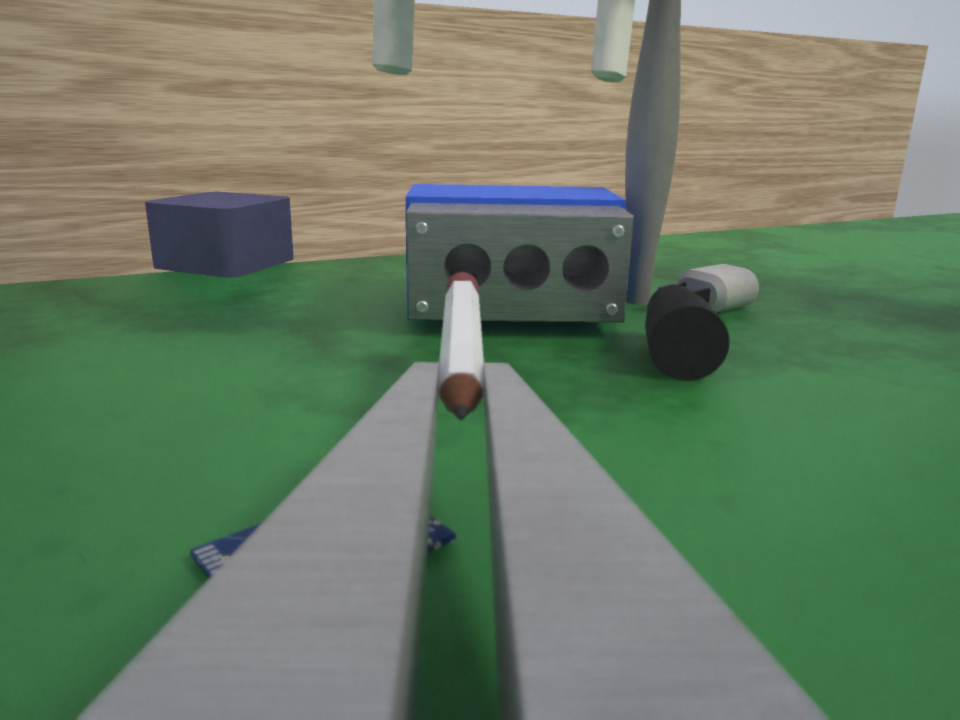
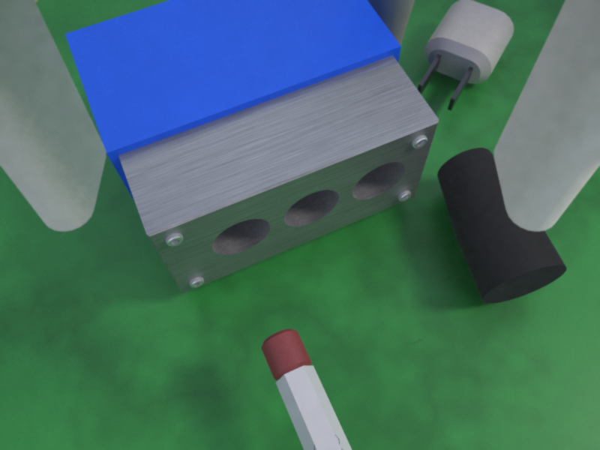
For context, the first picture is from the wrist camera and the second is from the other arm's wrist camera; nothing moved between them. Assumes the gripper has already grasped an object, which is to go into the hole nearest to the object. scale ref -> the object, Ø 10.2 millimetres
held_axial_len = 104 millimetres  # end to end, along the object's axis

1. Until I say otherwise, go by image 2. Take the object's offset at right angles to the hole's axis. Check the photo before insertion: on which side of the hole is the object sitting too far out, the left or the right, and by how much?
The left, 1.9 mm
